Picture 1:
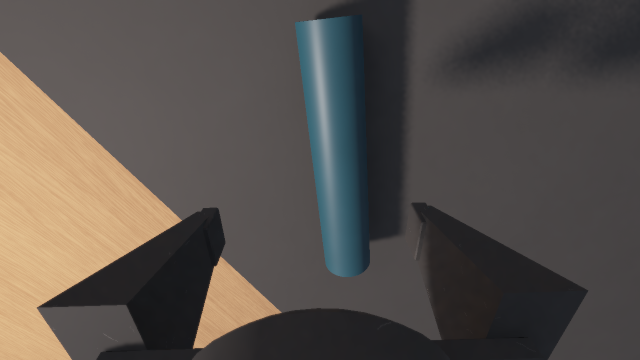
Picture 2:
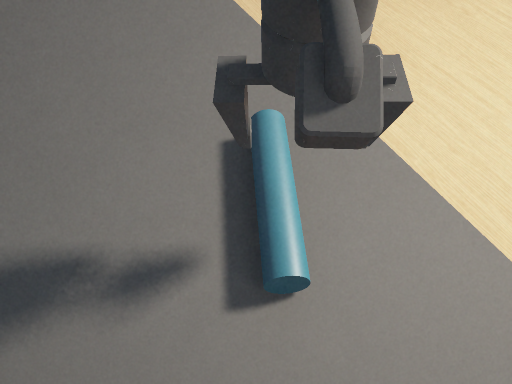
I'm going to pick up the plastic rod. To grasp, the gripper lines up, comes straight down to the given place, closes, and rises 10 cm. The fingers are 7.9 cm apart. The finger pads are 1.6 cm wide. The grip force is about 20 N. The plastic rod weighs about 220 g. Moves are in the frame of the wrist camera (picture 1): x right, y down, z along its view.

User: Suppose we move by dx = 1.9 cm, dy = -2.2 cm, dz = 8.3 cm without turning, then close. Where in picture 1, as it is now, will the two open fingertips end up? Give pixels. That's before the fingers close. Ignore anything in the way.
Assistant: [288, 176] and [400, 173]

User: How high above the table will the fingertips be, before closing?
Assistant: 3.6 cm

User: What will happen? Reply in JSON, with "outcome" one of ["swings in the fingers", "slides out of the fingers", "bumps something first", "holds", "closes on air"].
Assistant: {"outcome": "slides out of the fingers"}

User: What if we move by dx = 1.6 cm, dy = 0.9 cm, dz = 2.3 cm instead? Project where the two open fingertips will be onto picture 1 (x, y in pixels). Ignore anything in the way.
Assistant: [270, 236] and [426, 232]

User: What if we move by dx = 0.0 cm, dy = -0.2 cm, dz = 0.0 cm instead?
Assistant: [222, 220] and [407, 215]

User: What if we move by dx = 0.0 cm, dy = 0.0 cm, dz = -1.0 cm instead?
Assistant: [214, 229] and [414, 224]

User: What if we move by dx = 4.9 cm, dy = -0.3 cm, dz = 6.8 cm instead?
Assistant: [331, 204] and [451, 201]
